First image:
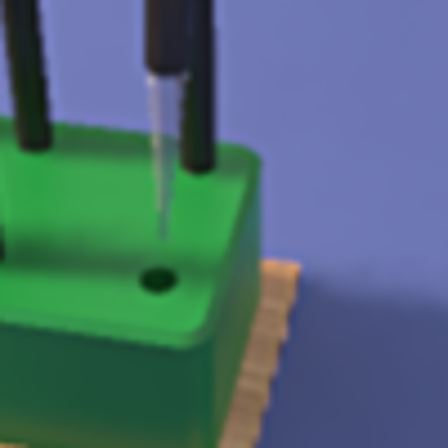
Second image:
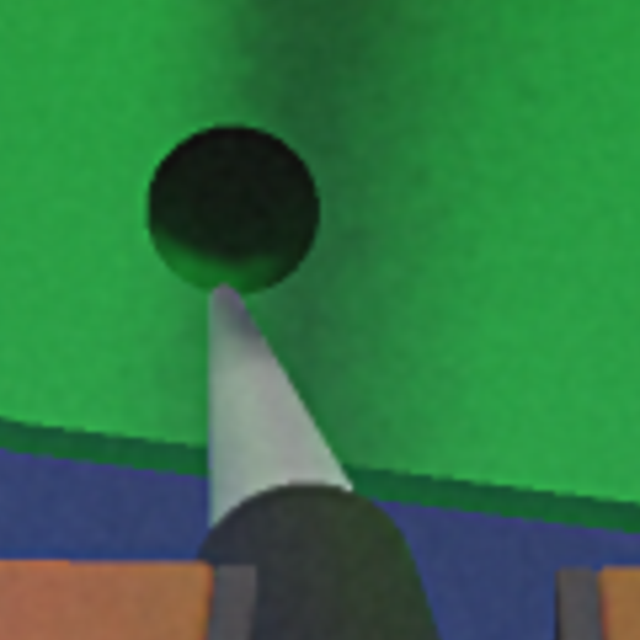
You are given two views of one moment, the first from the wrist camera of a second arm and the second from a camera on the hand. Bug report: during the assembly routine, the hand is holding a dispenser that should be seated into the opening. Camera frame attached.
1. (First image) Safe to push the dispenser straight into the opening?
No. Tilt the dispenser's rear end 3 degrees left and 6 degrees to the near side, pivoting on its leading end. Shift the dispenser 1 mm left. Then guide it straight in.
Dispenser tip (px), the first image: (163, 238)
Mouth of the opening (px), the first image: (158, 280)
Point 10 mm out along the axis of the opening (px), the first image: (156, 238)
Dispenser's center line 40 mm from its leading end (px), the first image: (167, 33)
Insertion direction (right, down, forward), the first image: [0.04, 0.62, 0.79]
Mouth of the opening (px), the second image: (232, 210)
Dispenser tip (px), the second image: (224, 300)
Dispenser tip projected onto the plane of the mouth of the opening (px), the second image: (233, 240)
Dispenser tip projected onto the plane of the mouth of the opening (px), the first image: (165, 280)
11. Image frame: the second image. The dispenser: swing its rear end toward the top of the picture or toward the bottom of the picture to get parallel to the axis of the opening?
Up
